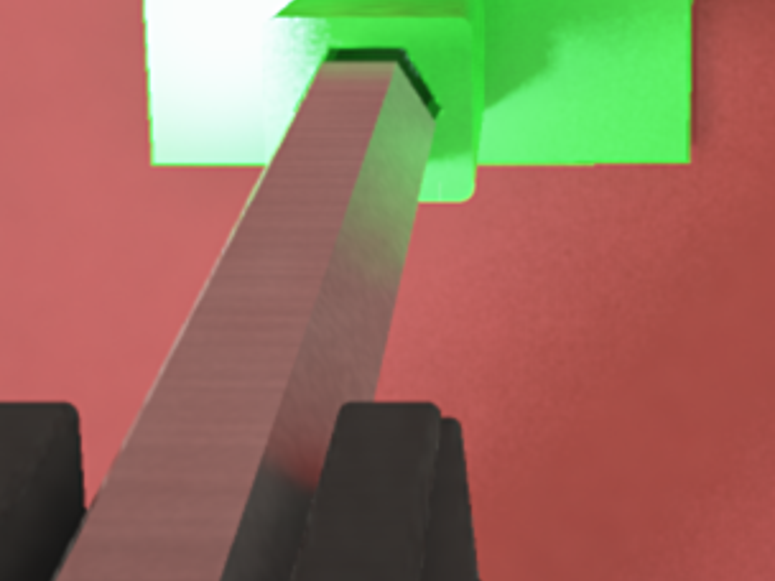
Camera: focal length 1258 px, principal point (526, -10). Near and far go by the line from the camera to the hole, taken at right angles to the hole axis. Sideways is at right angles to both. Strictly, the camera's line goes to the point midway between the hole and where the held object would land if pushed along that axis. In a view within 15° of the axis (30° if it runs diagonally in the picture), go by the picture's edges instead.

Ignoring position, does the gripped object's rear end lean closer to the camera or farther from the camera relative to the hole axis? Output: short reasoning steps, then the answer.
Leading end at (361, 123)
50 mm back along its center line: (289, 317)
If it were straight, that would be at (295, 255)
The difference has a component of 60.6 px farther from the camera
At about 9.68 px/mm, that's 60.6 / 9.68 = 6.3 mm
Its rear end leans asin(6.3 / 50) = 7° that way, so its leading end points closer to the camera
Answer: farther

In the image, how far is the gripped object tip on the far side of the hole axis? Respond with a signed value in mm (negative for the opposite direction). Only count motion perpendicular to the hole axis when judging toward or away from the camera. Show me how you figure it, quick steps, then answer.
Leading end at (361, 123), hole at (368, 110)
Gap along the axis ≈ 6.6 mm
Pushed straight in, it lands at (367, 111)
Its miss has a component of 0.6 px farther from the camera
Scale that way ≈ 6.84 px/mm
Offset = 0.6 / 6.84 = 0.1 mm
Answer: 0.1

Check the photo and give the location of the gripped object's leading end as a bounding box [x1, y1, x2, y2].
[292, 62, 431, 182]

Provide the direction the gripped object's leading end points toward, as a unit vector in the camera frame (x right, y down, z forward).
[0.02, -0.28, 0.96]

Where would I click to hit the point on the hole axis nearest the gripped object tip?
(362, 122)
